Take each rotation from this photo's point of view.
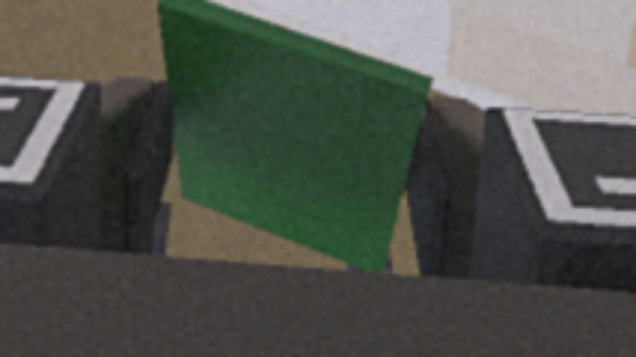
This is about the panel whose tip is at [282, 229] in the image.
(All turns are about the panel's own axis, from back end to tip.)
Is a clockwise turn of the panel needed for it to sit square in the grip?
No
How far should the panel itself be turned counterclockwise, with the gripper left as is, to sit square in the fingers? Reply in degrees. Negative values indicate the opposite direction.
+18
